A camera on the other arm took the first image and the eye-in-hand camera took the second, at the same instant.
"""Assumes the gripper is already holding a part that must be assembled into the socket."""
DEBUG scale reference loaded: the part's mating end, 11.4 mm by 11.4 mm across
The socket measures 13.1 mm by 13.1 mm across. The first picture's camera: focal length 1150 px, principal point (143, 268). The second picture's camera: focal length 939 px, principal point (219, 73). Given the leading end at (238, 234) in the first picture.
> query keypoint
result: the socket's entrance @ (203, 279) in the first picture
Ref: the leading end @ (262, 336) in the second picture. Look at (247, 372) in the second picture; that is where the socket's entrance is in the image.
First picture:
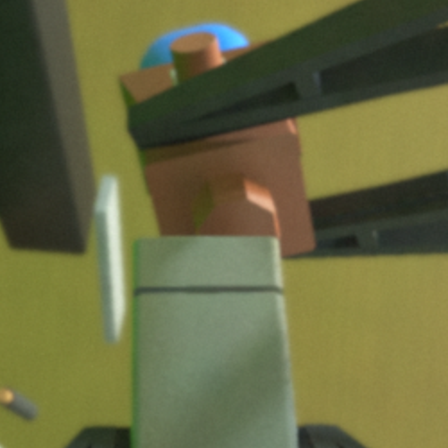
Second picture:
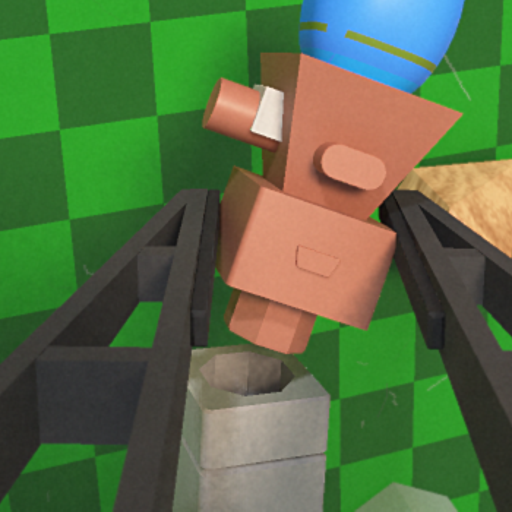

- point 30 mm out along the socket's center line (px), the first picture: (197, 123)
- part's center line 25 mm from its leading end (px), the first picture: (217, 154)
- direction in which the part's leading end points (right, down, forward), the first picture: [0.06, 0.53, -0.84]
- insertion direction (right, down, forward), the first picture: [0.00, 0.79, -0.62]
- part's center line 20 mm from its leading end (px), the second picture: (310, 202)
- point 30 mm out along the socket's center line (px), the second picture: (257, 173)
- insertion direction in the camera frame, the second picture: [-0.05, 0.99, 0.15]
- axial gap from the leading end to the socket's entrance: 0.0079 m
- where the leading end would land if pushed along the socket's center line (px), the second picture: (259, 389)
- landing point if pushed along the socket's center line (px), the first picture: (241, 279)
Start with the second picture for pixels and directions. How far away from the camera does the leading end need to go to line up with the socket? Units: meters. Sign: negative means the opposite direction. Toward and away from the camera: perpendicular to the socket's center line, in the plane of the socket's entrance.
0.0047
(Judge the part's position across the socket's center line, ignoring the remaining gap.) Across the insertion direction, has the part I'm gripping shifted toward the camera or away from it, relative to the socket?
It has shifted toward the camera.
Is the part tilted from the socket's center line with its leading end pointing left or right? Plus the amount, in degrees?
16.5° left
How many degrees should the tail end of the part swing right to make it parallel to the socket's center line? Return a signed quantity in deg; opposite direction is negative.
-16.5
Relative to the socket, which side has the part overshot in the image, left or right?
Right
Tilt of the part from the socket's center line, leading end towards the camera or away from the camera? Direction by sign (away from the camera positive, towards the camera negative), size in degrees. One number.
-11.3
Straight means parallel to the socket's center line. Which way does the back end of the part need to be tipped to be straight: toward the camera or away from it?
The back end needs to be tipped toward the camera.
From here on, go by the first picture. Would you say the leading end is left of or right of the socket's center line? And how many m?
0.0051 m right
